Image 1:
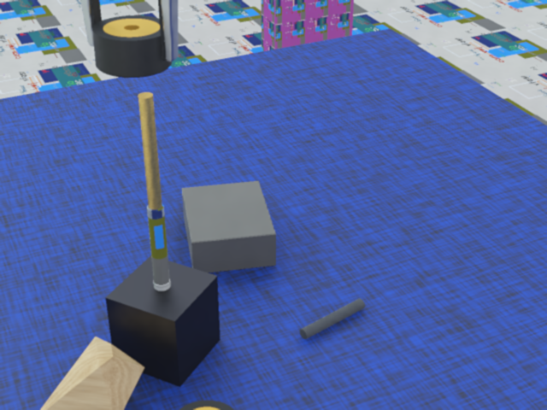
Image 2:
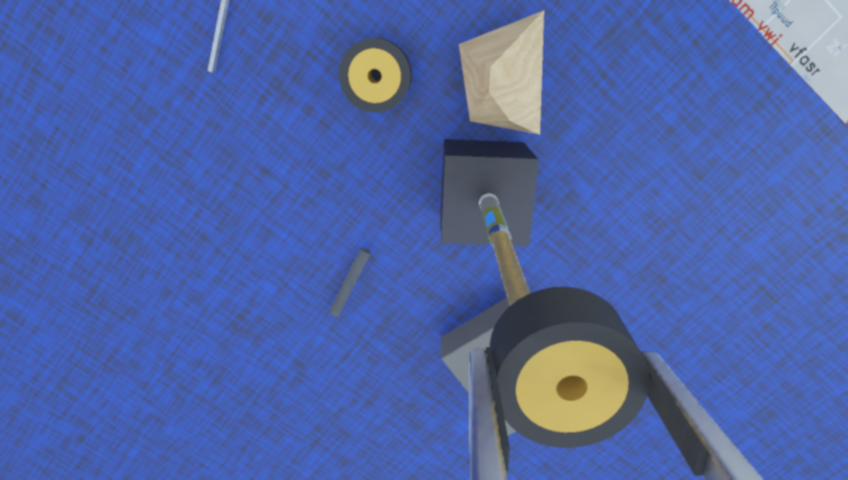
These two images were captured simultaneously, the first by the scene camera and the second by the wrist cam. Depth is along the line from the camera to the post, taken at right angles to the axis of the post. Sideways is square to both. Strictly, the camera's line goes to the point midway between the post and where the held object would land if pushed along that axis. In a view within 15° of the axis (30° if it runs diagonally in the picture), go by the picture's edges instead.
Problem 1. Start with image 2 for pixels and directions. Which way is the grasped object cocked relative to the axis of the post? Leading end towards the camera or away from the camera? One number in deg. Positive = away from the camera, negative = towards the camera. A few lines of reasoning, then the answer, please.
Leading end at (556, 345)
10 mm back along its center line: (563, 366)
If it were straight, that would be at (564, 364)
The difference has a component of 1.2 px away from the camera
At about 3.16 px/mm, that's 1.2 / 3.16 = 0.4 mm
Its tail end leans asin(0.4 / 10) = 2° that way, so its leading end points towards the camera
Answer: -2

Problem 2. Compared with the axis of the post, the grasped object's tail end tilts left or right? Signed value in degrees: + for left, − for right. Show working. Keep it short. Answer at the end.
Leading end at (556, 345)
10 mm back along its center line: (563, 366)
If it were straight, that would be at (564, 364)
The difference has a component of 0.8 px left
At about 3.73 px/mm, that's 0.8 / 3.73 = 0.2 mm
Its tail end leans asin(0.2 / 10) = 1° that way, so its leading end points right
Answer: 1

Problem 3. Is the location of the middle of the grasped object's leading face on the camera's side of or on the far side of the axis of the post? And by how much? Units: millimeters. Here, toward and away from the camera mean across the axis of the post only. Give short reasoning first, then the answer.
Image 2: leading end at (556, 345), post at (524, 313)
Image 1: leading end at (134, 64), post at (145, 95)
Let g be the gap along the axis, d the offset away from image 2's camera, and s the offset to the right in image 2
s ≈ 5.7 mm
In image 2 it looks 11.4 mm out along the axis: 0.48 g + 0.87 d - 0.03 s = 11.4
In image 1 it looks 16.2 mm out along the axis: 0.91 g + 0.41 d + 0.09 s = 16.2
Solving: g = 15.0 mm, d = 5.0 mm
Answer: far side, 5.0 mm
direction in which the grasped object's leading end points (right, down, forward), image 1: [-0.02, 0.87, 0.50]
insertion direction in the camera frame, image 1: [0.00, 0.85, 0.53]
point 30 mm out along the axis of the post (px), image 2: (541, 366)
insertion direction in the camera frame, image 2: [0.02, -0.33, 0.94]
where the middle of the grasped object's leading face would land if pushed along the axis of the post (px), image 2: (546, 320)
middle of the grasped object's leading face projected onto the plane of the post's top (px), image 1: (136, 91)
